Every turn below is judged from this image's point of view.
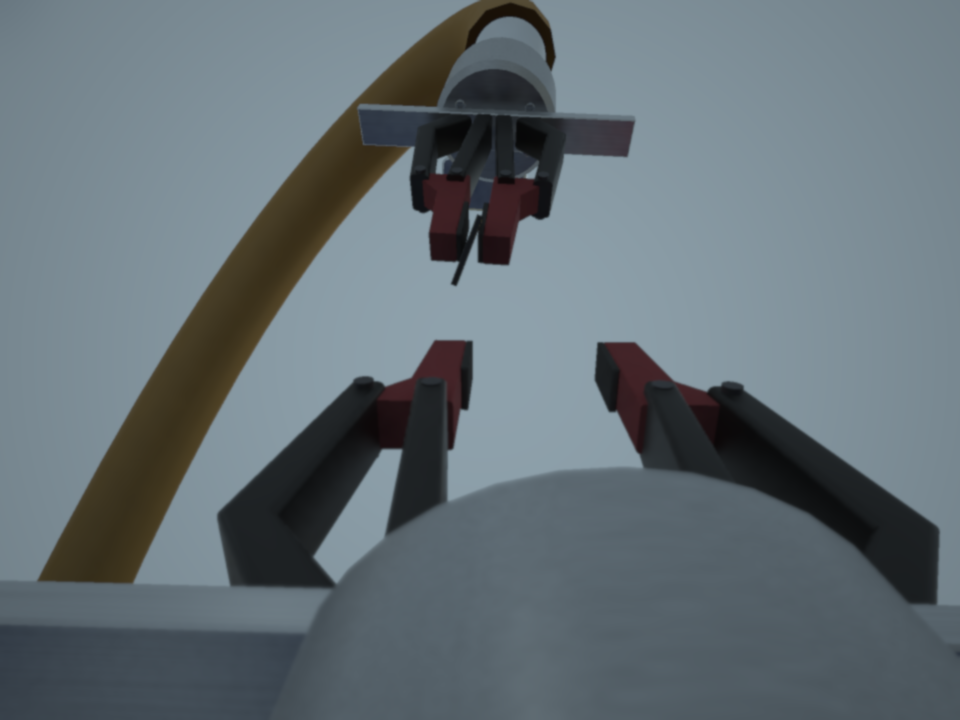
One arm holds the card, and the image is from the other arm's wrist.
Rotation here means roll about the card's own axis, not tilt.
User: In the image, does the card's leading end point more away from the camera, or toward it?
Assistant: toward
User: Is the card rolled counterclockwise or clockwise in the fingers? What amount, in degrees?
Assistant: 18° clockwise
